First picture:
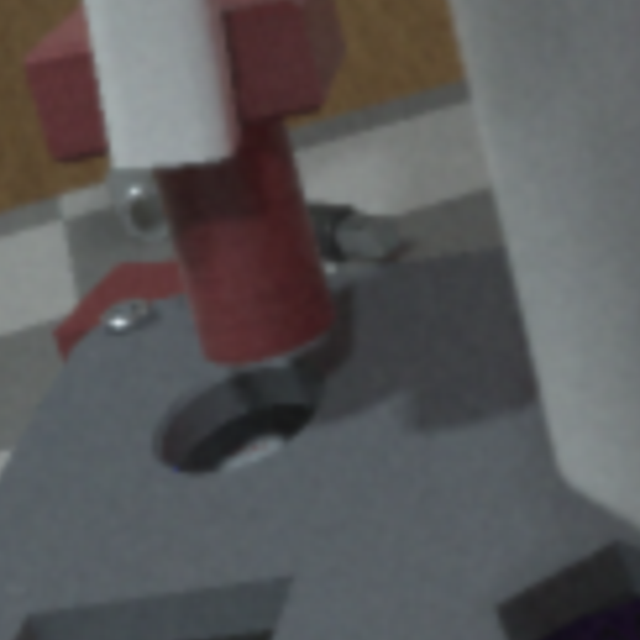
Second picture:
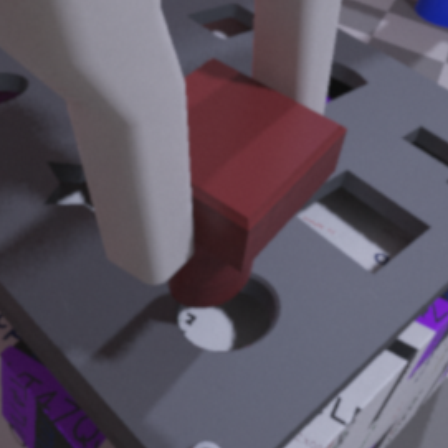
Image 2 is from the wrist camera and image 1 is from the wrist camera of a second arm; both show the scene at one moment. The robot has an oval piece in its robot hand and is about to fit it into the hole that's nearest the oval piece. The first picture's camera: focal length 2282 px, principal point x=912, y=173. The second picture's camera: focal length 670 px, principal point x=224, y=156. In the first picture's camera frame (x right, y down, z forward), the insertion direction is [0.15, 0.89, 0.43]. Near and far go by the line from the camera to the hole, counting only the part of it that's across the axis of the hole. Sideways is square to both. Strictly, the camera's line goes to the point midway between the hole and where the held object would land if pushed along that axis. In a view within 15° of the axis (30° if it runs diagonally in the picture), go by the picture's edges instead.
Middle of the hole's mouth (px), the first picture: x=240, y=412
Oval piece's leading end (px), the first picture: x=269, y=332
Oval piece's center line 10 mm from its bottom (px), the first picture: x=245, y=243
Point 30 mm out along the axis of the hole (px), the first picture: x=158, y=163
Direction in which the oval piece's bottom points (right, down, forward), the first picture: [0.17, 0.95, 0.28]
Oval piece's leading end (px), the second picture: x=211, y=269
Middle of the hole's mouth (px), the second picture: x=229, y=307
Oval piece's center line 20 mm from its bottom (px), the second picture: x=219, y=199
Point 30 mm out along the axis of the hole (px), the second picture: x=263, y=192
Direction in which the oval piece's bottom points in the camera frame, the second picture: [-0.09, 0.70, 0.71]
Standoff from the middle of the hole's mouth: 8.0 mm
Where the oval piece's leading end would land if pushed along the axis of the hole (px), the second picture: x=203, y=297
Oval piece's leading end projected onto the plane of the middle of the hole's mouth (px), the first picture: x=289, y=395

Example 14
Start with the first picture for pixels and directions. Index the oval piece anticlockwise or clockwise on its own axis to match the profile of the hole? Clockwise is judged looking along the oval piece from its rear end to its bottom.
Clockwise

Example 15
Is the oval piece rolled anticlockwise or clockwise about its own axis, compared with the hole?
Anticlockwise

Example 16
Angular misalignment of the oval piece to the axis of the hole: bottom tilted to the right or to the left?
Left

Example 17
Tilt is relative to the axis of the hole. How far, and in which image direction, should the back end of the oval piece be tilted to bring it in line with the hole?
2.3° to the left

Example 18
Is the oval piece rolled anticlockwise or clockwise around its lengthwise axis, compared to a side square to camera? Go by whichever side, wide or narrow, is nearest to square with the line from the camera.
Clockwise

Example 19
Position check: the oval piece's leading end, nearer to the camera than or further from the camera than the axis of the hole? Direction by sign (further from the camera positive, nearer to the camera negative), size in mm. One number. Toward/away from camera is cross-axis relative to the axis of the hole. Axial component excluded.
0.3

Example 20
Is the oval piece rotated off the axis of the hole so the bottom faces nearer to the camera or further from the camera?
Nearer

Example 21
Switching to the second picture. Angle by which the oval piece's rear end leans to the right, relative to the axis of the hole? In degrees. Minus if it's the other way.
-4.2

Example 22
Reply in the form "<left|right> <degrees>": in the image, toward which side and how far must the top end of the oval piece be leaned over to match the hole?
right 4.2

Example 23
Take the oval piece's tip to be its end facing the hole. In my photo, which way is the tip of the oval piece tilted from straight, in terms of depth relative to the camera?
Away from the camera

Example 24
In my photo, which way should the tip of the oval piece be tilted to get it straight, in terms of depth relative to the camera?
Toward the camera
